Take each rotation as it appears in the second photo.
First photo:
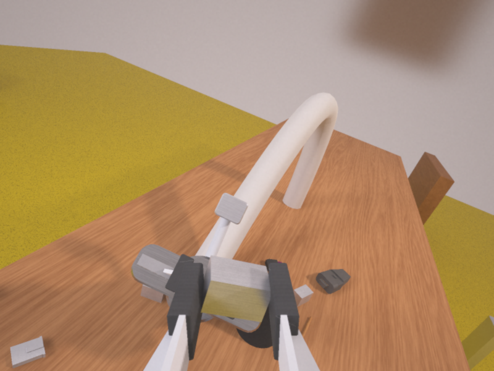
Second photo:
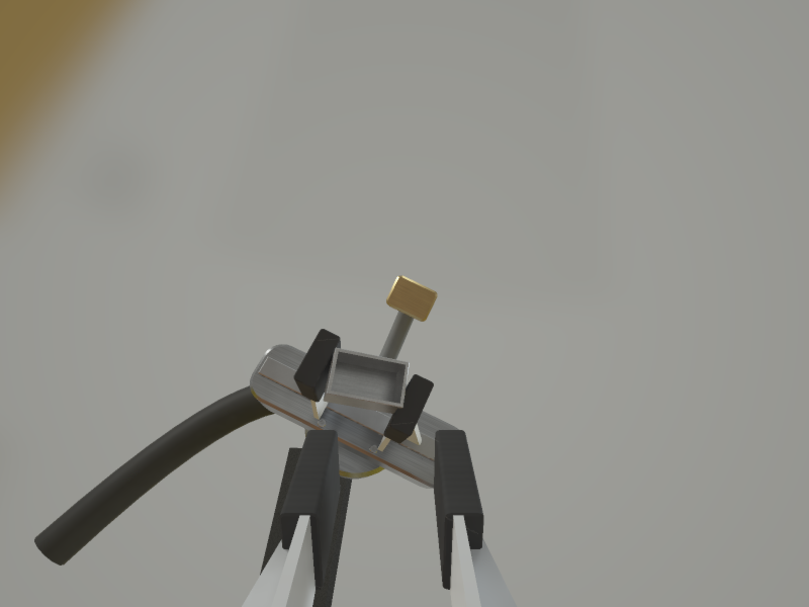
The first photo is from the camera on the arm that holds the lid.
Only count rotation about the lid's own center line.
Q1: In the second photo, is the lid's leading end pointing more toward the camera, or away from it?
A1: toward
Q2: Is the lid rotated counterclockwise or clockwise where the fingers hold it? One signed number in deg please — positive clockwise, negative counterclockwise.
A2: -17
